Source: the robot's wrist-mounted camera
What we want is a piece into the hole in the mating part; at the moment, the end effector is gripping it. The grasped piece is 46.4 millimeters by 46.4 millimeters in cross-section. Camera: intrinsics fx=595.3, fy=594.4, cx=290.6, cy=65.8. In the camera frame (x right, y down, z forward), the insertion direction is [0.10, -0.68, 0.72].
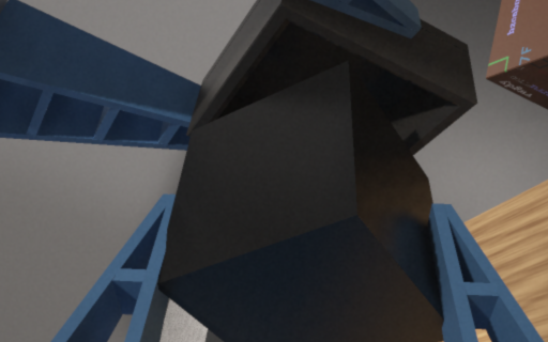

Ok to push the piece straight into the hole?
Not yet. Swing the piece's tail end 3° left and 6° to the far side, pivoting on its leading end. Roll it 29° counterclockwise, as seen from its tail end. Shift the piece 1.8 mm right and 2.9 mm to the near side. Then guide it straight in.
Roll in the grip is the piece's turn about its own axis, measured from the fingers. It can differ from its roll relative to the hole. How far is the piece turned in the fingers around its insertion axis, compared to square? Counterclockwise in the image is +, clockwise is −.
32°
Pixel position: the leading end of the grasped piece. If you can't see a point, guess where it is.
(312, 154)
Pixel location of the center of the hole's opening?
(322, 121)
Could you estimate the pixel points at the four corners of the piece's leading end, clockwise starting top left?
(191, 130), (348, 60), (428, 178), (285, 228)
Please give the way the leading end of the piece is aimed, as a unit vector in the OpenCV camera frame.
[0.04, -0.60, 0.80]
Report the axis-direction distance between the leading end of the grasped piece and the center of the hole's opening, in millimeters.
9.8
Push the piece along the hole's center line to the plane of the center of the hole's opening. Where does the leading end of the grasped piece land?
(315, 127)
